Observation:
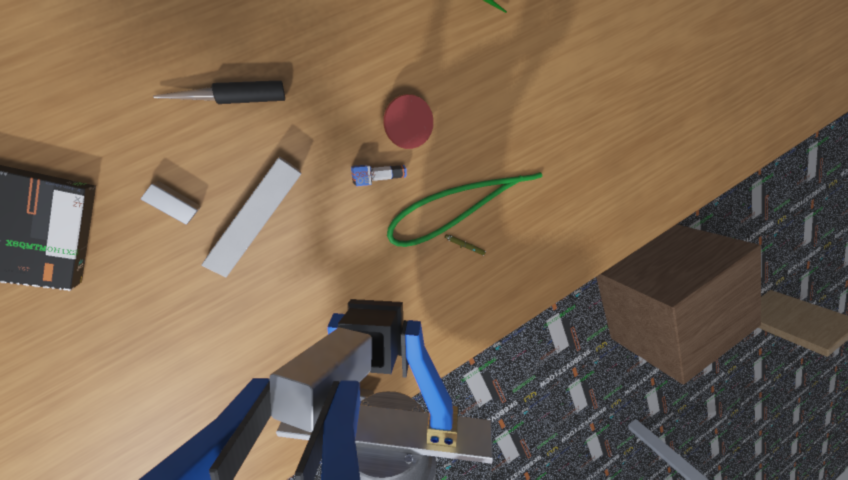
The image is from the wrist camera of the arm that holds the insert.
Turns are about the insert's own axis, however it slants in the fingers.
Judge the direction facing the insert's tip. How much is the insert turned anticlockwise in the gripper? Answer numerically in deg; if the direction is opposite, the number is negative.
+2.7
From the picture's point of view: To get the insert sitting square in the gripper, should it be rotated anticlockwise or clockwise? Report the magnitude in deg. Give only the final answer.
anticlockwise, 2.7°
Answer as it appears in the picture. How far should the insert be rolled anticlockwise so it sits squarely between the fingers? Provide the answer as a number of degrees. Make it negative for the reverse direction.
+2.7
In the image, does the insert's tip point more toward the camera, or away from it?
away
